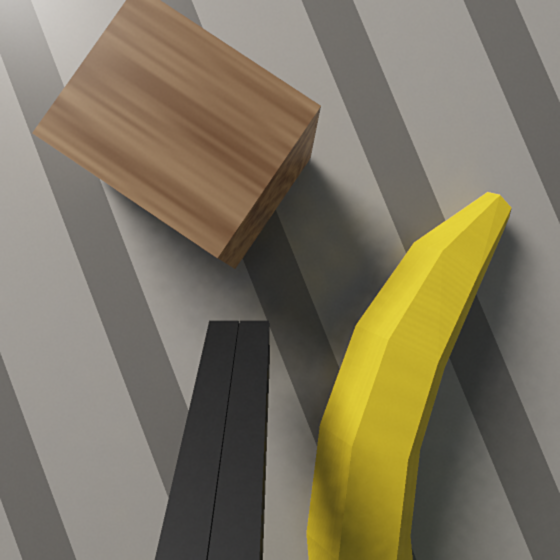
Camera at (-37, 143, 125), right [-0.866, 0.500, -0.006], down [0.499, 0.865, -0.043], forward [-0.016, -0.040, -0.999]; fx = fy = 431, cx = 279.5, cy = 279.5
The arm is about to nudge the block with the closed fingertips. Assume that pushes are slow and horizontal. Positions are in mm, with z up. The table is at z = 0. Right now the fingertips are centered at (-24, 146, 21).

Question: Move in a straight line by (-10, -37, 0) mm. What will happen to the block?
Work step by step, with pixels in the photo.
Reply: The push goes from (240, 336) to (199, 183).
In the photo, it goes mostly up.
The center of mass is at (193, 147). Projected to the push's height, it's at (189, 141).
The push's line passes through the center of mass.
Pushing up, through the center of mass, slides it with almost no turn.
Answer: It slides along with almost no turn.
